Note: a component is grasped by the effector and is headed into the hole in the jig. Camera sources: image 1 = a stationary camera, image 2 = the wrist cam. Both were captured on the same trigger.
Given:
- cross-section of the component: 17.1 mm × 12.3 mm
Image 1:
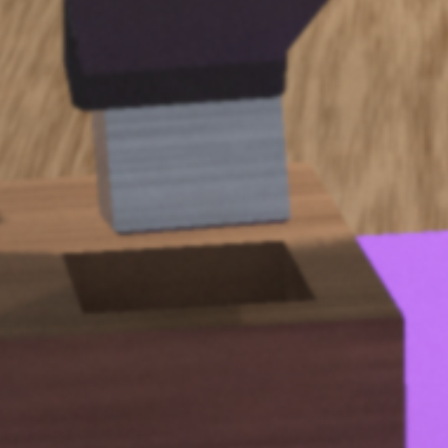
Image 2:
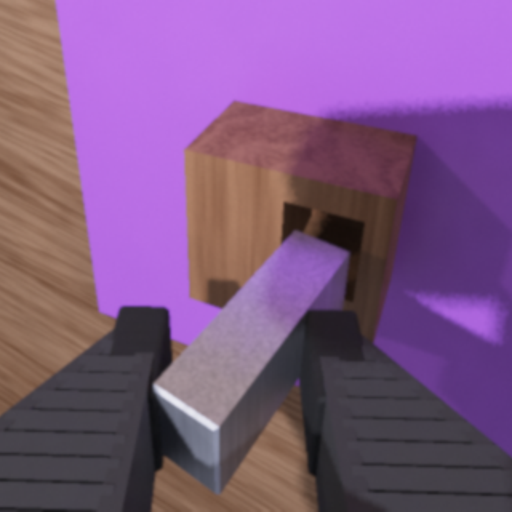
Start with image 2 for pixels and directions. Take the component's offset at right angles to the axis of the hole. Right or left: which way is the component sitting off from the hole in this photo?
right
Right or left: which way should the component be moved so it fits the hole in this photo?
left
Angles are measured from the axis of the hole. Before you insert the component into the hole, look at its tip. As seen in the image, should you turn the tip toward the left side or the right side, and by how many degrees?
The left side, 10 degrees
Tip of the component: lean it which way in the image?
Left
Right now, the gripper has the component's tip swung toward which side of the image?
Right
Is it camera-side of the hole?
Yes.
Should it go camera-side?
No.
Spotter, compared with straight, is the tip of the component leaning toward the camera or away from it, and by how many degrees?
Toward the camera, 4°
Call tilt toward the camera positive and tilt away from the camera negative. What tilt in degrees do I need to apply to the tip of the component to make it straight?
-4°
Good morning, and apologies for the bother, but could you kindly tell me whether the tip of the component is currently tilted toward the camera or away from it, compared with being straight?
Toward
